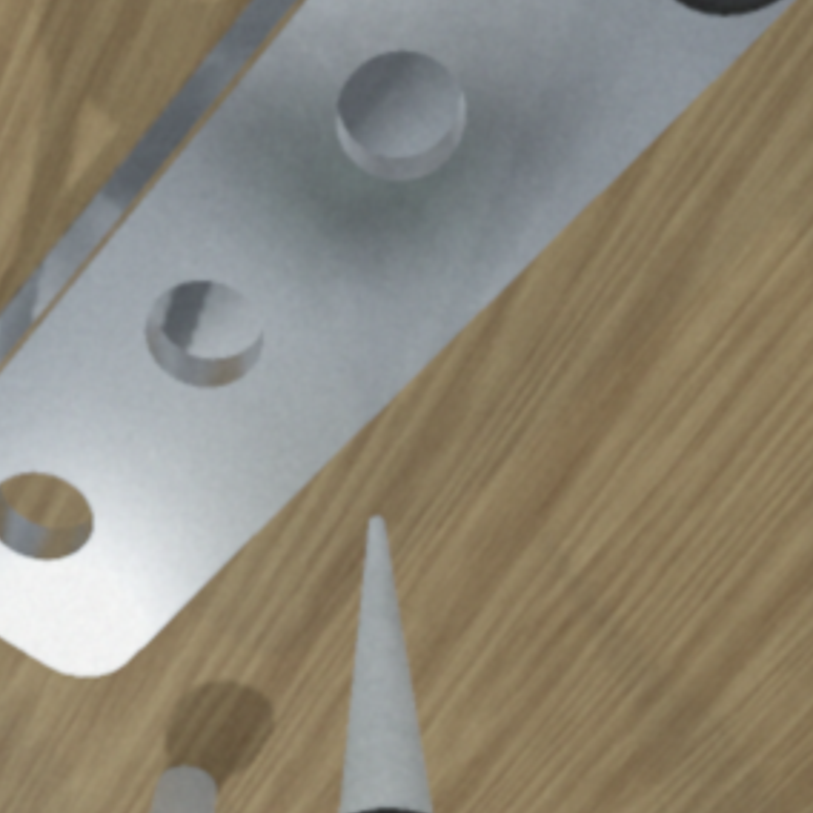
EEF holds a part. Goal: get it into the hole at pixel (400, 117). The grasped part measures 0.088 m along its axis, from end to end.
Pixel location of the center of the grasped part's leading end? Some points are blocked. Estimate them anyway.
[376, 522]
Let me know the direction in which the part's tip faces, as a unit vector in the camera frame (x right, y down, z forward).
[0.00, -0.53, 0.85]
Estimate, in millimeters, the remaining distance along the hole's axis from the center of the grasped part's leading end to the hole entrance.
11.1 mm
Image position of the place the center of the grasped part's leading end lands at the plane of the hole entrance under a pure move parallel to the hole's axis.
[375, 472]
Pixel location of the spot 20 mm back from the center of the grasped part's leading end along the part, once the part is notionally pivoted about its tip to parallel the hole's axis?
[380, 632]
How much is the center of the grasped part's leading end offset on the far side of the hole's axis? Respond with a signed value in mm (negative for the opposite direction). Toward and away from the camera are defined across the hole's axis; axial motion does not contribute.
+42.9
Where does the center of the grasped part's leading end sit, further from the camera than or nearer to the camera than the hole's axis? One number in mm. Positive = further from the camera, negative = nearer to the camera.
+42.9
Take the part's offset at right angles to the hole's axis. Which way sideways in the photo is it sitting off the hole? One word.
left
